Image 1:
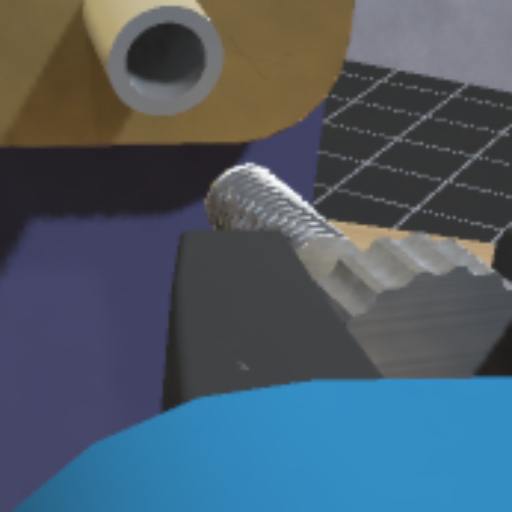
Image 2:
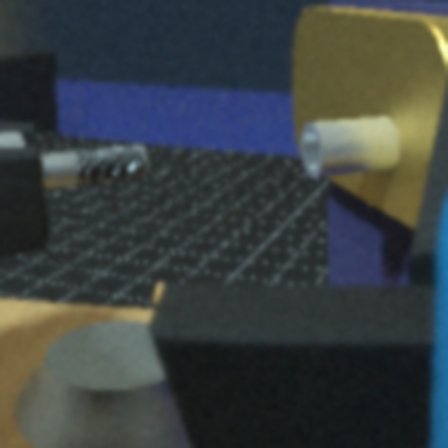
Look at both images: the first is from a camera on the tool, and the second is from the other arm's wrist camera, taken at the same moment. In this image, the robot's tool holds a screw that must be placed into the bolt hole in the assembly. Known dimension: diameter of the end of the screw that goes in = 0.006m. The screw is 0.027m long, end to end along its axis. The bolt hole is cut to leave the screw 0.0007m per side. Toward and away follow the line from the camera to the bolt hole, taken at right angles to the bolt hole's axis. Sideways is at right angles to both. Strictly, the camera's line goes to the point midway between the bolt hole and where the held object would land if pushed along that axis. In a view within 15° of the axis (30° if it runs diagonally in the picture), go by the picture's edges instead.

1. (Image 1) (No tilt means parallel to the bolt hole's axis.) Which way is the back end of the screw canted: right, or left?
It's canted right.
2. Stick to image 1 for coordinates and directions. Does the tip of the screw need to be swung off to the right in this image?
Yes.
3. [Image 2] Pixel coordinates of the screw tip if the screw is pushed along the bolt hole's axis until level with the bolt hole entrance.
x=310, y=147
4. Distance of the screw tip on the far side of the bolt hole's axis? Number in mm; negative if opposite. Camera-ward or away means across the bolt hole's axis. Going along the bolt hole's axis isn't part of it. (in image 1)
-0.7
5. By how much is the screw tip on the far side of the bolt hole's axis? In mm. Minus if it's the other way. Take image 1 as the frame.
-0.7
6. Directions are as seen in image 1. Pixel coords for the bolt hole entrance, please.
x=165, y=61
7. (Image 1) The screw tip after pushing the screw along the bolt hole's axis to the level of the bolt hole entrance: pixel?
x=160, y=57
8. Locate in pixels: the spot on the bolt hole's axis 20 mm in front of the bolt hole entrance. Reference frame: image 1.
x=211, y=141
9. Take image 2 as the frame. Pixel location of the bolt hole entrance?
x=311, y=150
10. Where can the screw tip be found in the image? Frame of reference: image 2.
x=141, y=160
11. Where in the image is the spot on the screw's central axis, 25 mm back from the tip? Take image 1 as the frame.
x=412, y=360
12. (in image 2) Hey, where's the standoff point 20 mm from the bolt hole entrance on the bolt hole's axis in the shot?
x=210, y=158
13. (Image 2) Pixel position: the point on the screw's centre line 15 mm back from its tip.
x=61, y=170
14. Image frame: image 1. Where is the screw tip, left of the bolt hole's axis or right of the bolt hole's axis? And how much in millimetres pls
Left, 0.2 mm
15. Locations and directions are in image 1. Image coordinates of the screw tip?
x=241, y=199
